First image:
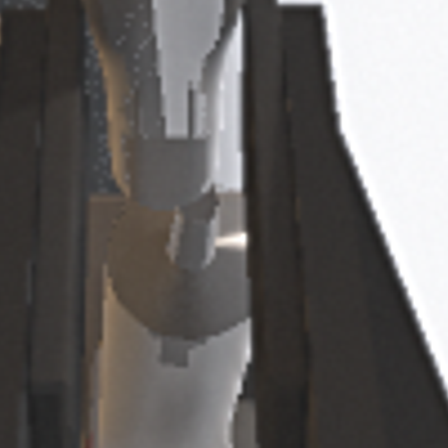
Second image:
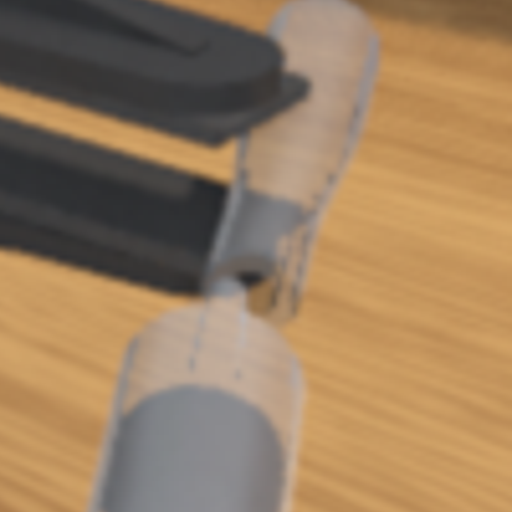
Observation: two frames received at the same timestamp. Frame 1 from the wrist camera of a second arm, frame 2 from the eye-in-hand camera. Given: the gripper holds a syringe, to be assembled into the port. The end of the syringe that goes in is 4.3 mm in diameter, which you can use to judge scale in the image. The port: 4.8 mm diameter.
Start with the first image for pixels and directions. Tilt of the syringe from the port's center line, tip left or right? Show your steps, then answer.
Tip at x=199, y=203
50 mm back along its center line: x=175, y=351
If it were straight, that would be at x=195, y=373
The difference has a component of 20.0 px left
At about 9.33 px/mm, that's 20.0 / 9.33 = 2.1 mm
Its tail end leans asin(2.1 / 50) = 2° that way, so its tip points right
Answer: Right
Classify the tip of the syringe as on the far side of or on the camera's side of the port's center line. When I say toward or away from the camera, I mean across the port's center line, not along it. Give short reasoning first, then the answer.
The first image: tip at x=199, y=203, port at x=165, y=161
The second image: tip at x=227, y=296, port at x=251, y=295
Let g be the gap along the axis, d the offset away from the first image's camera, and s the offset to the right in the first image
s ≈ 2.9 mm
In the first image it looks 3.7 mm out along the axis: 0.38 g - 0.92 d + 0.02 s = 3.7
In the second image it looks -2.0 mm across the axis (right is positive): 0.97 d - 0.25 s = -2.0
Solving: g = 6.4 mm, d = -1.3 mm
Answer: Camera's side
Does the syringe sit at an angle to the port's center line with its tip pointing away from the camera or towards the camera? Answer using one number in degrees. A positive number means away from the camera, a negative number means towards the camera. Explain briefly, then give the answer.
Tip at x=199, y=203
50 mm back along its center line: x=175, y=351
If it were straight, that would be at x=195, y=373
The difference has a component of 22.3 px away from the camera
At about 9.01 px/mm, that's 22.3 / 9.01 = 2.5 mm
Its tail end leans asin(2.5 / 50) = 3° that way, so its tip points towards the camera
Answer: -3
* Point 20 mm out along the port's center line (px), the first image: x=166, y=243
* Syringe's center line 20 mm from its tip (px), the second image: x=206, y=412
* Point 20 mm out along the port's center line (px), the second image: x=221, y=398
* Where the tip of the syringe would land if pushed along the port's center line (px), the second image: x=236, y=265
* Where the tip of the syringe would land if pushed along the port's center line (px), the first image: x=199, y=176
